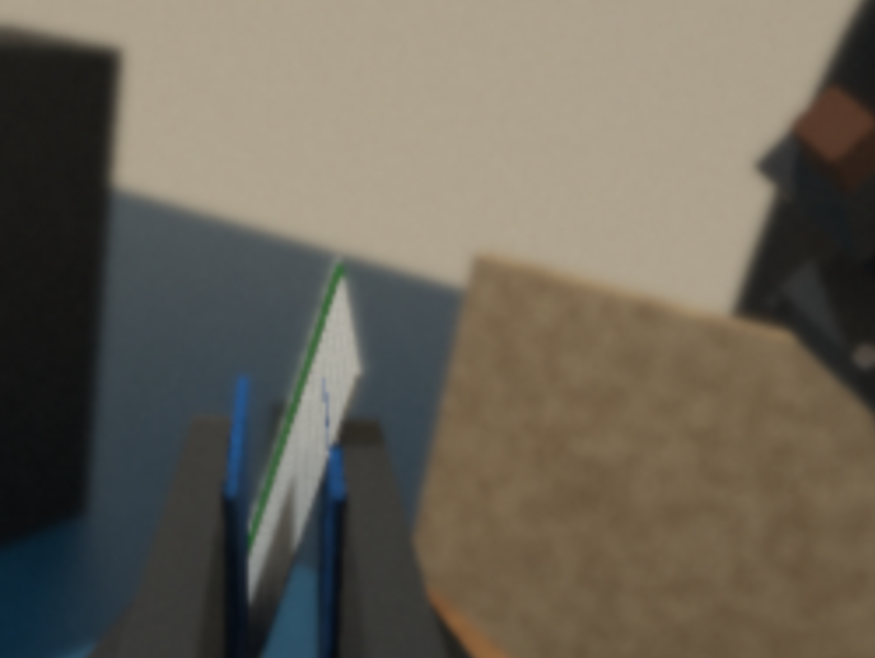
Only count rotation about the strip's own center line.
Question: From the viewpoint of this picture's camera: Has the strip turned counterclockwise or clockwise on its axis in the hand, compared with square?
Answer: clockwise
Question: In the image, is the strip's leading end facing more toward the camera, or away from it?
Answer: away
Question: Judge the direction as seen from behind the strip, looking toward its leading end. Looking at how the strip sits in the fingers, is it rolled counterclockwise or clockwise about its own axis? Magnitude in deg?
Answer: 16° clockwise
